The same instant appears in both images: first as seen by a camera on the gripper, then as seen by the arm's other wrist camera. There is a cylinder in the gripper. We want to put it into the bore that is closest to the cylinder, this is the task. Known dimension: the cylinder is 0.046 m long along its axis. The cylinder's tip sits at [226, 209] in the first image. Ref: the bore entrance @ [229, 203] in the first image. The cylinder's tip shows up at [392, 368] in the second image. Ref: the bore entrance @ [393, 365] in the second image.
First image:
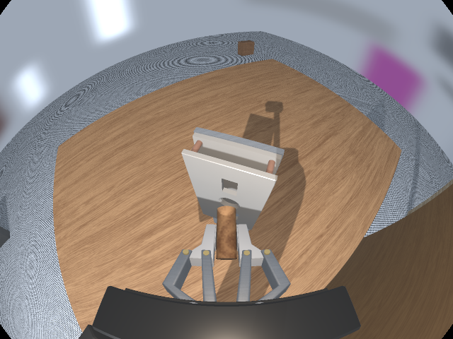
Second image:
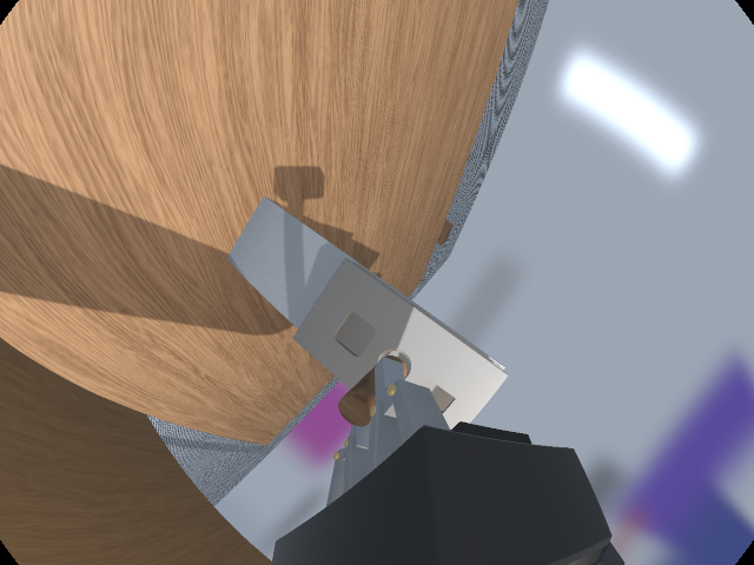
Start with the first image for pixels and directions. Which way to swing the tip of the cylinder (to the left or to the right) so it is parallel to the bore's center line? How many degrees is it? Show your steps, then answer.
Tip at [226, 209]
30 mm back along its center line: [226, 241]
If it were straight, that would be at [214, 239]
The difference has a component of 11.6 px to the right
At about 1.16 px/mm, that's 11.6 / 1.16 = 10.0 mm
Its back end leans asin(10.0 / 30) = 19° that way, so its tip points to the left
So: 19° right
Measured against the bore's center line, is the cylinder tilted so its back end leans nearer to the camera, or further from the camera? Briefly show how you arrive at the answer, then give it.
If it were straight, the cylinder would be seen about 71° from end-on
It's seen about 68° from end-on
Its back end leans 71 - 68 = 3° nearer to the camera, so its tip points further from the camera
So: nearer
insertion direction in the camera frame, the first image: [0.34, -0.78, 0.53]
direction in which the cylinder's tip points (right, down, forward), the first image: [0.00, -0.82, 0.58]
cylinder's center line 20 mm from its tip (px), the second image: [378, 385]
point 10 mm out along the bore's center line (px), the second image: [390, 368]
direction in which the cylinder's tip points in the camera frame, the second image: [0.43, -0.19, 0.88]
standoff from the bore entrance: 7.2 mm
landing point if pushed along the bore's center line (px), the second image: [395, 366]
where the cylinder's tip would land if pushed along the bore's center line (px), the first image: [229, 202]
